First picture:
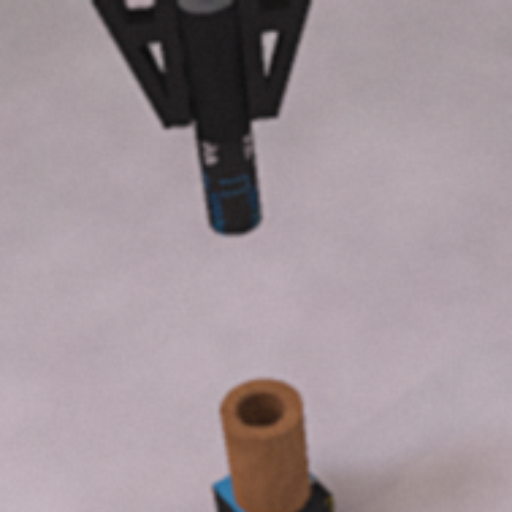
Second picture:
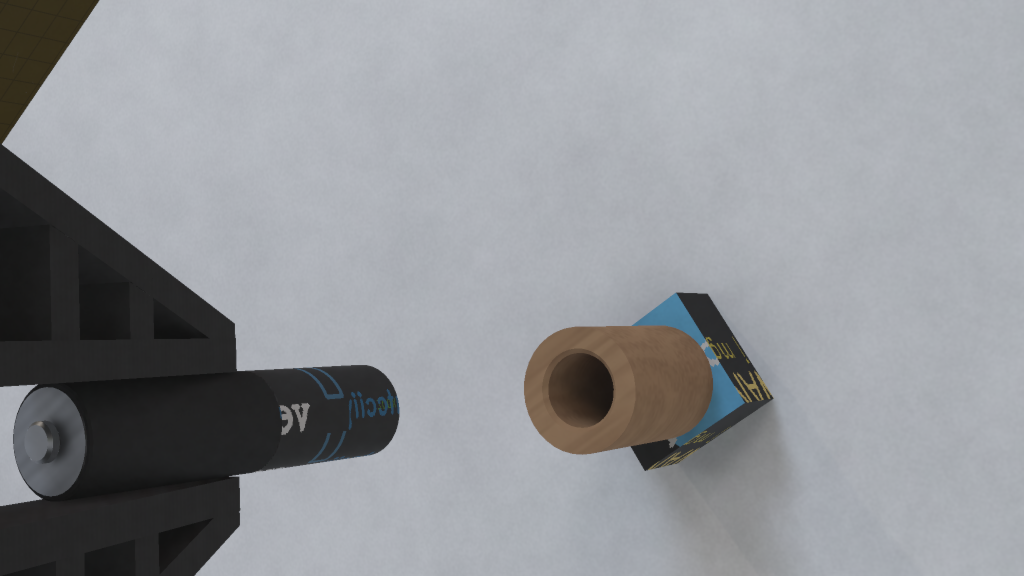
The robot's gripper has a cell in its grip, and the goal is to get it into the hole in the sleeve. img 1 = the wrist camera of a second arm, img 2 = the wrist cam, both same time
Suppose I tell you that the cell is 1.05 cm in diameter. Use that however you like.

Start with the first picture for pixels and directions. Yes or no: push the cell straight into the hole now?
Yes. It's lined up and straight, so slide it straight in.
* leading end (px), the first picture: (235, 220)
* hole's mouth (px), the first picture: (261, 407)
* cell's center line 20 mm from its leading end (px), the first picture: (223, 127)
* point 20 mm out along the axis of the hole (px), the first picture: (252, 340)
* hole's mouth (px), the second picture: (578, 390)
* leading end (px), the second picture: (365, 410)
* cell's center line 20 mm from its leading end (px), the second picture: (243, 422)
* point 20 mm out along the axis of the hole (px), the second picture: (506, 397)
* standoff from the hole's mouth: 51 mm
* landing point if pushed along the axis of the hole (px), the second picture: (578, 388)
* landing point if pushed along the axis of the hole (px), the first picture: (260, 407)
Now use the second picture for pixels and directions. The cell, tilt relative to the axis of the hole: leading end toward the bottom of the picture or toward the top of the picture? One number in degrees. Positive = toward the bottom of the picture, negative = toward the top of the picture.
0
